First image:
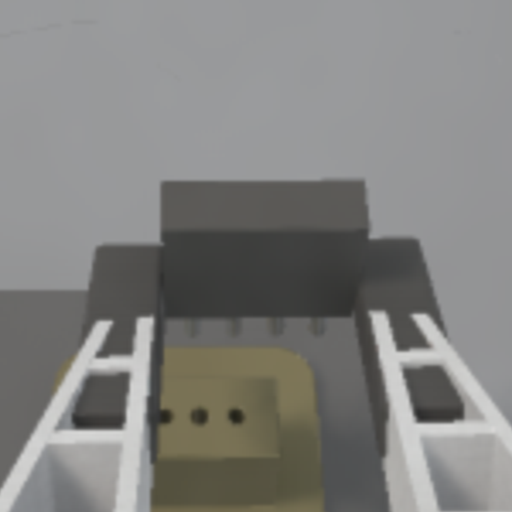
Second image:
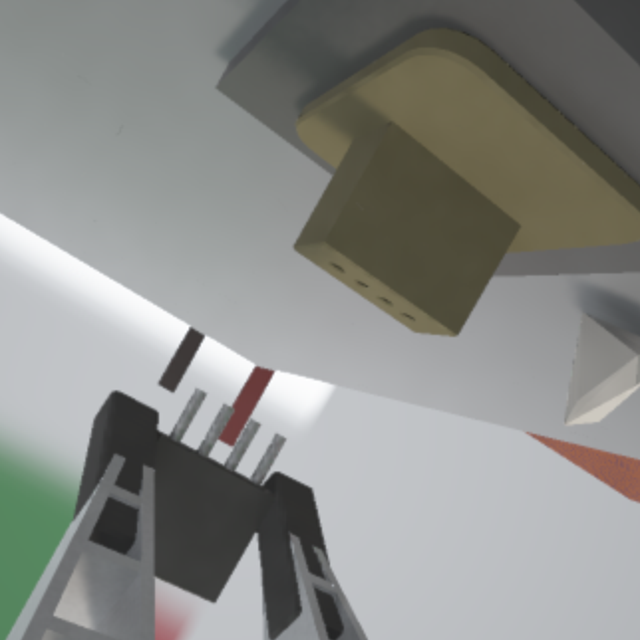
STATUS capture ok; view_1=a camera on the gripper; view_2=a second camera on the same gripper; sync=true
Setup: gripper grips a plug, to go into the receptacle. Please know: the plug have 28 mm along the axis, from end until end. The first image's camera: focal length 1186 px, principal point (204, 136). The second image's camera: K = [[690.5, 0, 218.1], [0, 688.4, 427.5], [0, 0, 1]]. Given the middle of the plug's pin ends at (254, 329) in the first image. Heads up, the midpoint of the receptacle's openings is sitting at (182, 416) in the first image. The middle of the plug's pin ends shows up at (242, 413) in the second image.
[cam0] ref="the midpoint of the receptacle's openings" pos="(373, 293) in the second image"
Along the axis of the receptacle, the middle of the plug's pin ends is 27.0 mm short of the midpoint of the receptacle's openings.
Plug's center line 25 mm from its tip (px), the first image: (263, 221)
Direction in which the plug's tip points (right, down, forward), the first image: [0.00, 0.59, 0.81]
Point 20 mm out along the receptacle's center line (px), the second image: (310, 402)
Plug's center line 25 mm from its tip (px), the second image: (164, 552)
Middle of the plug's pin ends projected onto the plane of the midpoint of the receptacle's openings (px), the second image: (329, 262)
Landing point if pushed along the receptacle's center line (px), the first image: (248, 417)

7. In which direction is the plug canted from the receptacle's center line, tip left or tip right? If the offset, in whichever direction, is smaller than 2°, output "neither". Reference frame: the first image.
neither

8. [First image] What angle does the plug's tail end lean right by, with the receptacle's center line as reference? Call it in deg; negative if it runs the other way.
0

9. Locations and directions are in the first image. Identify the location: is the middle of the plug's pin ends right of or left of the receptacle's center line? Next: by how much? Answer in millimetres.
Right, 9.2 mm

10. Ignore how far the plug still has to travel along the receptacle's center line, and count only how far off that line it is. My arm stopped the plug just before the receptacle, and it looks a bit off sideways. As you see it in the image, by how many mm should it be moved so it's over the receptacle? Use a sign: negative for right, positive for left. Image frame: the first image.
+9.2 mm
